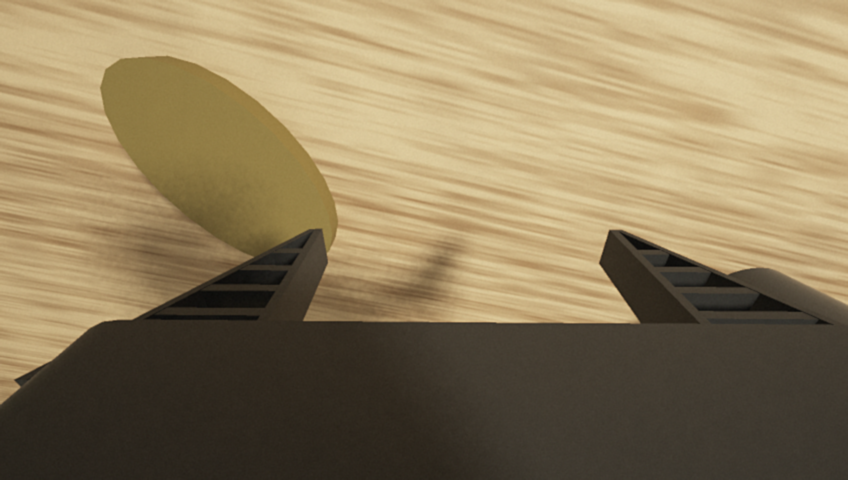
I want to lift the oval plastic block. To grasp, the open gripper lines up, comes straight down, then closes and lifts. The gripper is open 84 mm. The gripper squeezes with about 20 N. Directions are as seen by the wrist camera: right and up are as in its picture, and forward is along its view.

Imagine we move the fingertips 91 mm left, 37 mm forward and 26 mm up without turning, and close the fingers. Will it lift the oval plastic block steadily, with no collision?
No.
